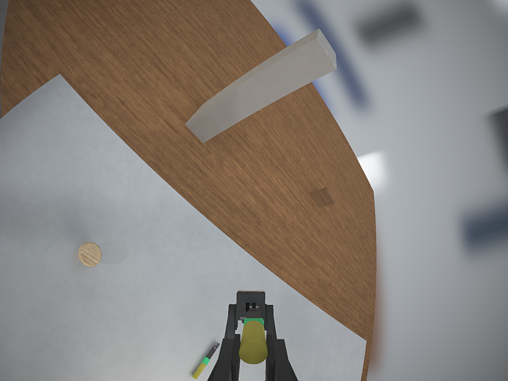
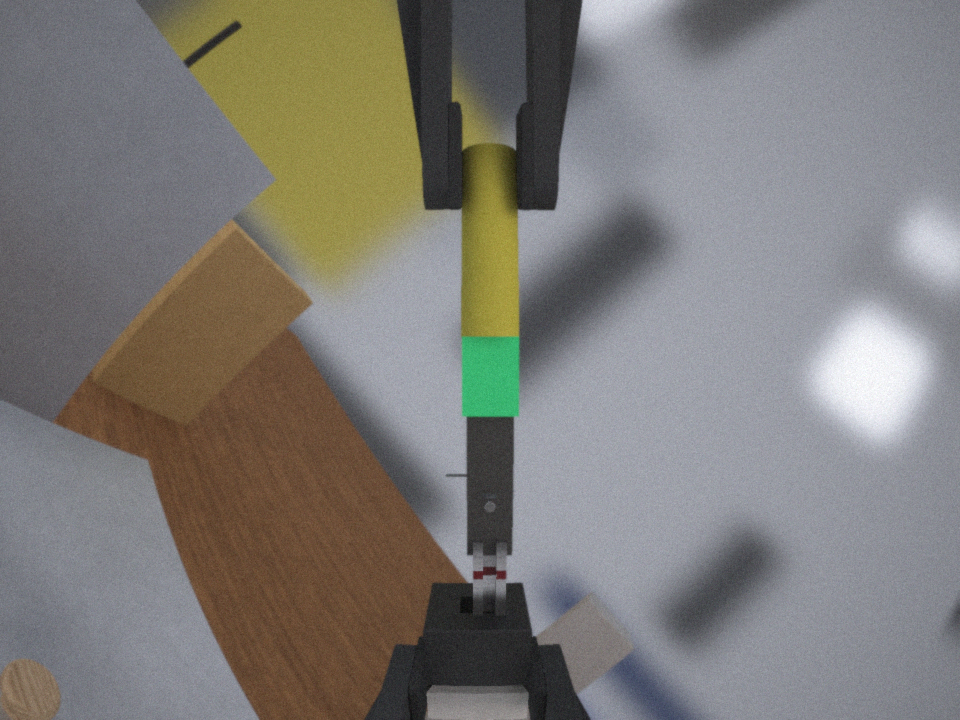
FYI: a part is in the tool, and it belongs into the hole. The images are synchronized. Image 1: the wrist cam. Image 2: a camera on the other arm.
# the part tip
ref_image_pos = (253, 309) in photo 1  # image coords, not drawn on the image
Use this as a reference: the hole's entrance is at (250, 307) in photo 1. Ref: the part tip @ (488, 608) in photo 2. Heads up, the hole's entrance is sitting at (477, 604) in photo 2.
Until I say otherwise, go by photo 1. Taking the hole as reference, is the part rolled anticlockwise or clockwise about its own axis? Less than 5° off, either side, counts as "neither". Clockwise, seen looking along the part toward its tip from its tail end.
neither
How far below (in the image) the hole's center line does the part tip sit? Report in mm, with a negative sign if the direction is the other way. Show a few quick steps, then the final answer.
Tip at (253, 309), hole at (250, 307)
Gap along the axis ≈ 0.1 mm
Pushed straight in, it lands at (253, 309)
Its miss has a component of 2.5 px toward the bottom of the picture
Scale that way ≈ 1.47 px/mm
Offset = 2.5 / 1.47 = 1.7 mm
=> 1.7
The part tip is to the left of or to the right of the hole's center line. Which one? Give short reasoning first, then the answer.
Tip at (253, 309), hole at (250, 307)
Gap along the axis ≈ 0.1 mm
Pushed straight in, it lands at (253, 309)
Its miss has a component of 3.2 px to the right
Scale that way ≈ 1.56 px/mm
Offset = 3.2 / 1.56 = 2.1 mm
=> right
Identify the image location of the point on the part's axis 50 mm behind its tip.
(253, 329)
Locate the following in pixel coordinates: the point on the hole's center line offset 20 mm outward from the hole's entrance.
(250, 313)
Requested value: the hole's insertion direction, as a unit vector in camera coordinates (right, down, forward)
[0.01, 0.30, 0.95]
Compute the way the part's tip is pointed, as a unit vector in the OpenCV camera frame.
[0.01, 0.30, 0.95]
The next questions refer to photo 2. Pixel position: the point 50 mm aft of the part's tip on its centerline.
(490, 331)
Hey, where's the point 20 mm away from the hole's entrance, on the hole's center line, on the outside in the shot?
(477, 506)
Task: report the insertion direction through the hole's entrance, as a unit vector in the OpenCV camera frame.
[0.00, 1.00, 0.00]
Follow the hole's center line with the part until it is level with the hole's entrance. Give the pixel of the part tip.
(488, 608)
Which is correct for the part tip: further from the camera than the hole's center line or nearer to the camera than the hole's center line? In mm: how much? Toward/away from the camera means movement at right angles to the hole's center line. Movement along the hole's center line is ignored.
nearer, 1.6 mm
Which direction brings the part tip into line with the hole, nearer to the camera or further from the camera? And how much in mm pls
further, 1.6 mm
